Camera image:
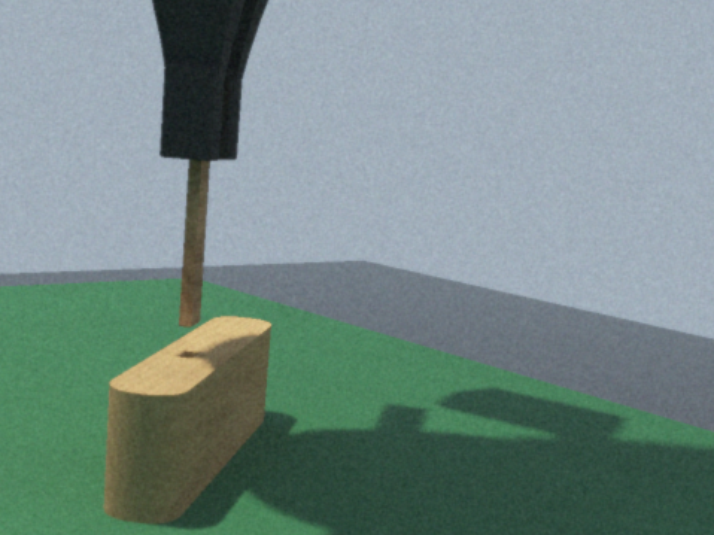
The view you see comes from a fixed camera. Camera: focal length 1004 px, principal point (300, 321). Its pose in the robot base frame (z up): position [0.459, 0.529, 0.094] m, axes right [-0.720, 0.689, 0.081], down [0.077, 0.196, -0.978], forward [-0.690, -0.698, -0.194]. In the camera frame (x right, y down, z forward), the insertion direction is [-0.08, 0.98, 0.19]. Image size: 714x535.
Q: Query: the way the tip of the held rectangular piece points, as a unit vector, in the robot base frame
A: [0.01, 0.01, -1.00]
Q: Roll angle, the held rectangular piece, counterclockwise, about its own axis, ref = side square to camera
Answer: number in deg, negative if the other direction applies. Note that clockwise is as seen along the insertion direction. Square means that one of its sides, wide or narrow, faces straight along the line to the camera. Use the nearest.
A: -17
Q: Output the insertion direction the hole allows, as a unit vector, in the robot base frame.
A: [0.00, 0.00, -1.00]
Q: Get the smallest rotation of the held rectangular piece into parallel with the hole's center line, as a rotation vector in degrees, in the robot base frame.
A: [0, 0, 0]
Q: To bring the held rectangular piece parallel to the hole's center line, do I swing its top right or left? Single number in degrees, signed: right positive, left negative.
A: 0
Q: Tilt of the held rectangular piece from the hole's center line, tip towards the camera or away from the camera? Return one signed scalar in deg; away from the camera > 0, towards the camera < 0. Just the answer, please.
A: 0
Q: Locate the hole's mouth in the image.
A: (188, 353)
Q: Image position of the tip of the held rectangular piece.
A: (189, 324)
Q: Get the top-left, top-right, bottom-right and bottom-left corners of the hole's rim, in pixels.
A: (175, 356), (185, 349), (200, 351), (190, 358)
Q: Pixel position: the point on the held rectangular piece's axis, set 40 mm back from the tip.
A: (198, 172)
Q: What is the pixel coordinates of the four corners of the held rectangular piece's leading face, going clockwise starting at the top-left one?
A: (178, 326), (187, 321), (199, 322), (191, 327)
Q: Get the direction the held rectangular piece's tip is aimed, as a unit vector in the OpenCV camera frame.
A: [-0.08, 0.98, 0.19]
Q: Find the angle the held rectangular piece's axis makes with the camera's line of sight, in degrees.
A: 79 deg
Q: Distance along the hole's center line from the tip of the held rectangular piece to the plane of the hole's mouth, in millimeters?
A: 8.0 mm
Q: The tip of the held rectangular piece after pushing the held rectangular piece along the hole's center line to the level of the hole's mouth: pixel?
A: (187, 354)
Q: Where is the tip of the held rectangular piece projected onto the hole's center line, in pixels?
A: (189, 324)
